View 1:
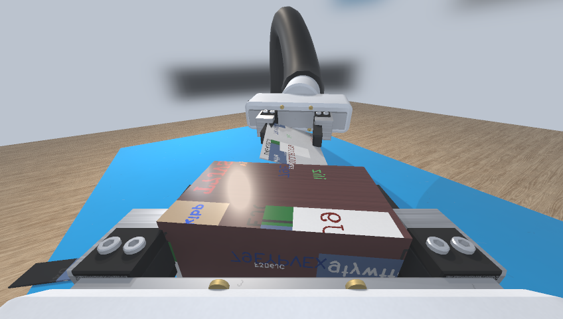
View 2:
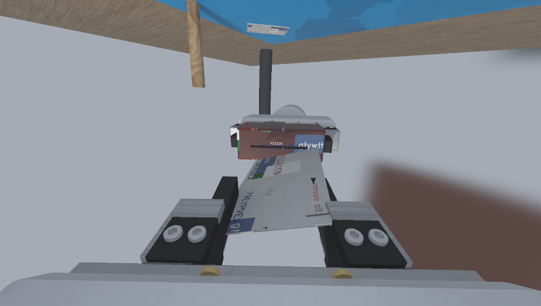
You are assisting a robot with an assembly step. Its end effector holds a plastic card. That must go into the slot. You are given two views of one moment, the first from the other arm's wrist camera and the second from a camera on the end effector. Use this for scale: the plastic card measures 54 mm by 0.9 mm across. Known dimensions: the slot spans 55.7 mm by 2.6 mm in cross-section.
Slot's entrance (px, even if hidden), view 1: (285, 183)
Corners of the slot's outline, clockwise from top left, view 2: (250, 145), (308, 146), (307, 149), (250, 147)
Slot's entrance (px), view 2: (278, 147)

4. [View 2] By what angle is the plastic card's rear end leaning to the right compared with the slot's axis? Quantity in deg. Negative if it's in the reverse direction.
-5
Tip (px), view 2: (285, 154)

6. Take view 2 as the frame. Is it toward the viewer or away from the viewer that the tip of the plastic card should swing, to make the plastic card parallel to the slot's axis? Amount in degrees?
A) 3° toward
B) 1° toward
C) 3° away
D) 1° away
C

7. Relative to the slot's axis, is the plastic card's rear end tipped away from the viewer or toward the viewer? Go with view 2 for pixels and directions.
Away
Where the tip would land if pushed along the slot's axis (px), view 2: (285, 147)
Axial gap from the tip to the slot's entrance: 22.5 mm
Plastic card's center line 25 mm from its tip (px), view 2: (282, 167)

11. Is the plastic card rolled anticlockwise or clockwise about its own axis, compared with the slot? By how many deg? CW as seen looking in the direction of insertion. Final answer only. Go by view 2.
16° anticlockwise

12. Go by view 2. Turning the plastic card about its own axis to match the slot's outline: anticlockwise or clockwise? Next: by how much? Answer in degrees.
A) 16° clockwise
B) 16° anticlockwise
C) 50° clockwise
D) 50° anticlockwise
A
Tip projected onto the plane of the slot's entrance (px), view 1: (295, 184)
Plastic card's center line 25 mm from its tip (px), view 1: (294, 151)
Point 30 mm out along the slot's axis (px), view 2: (277, 157)
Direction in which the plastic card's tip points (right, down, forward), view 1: [-0.01, 0.47, -0.88]

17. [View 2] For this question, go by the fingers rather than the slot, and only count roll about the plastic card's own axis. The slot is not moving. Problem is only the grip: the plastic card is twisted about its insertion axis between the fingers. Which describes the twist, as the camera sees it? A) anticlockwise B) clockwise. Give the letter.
A
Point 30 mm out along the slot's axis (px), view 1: (287, 162)
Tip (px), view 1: (296, 167)
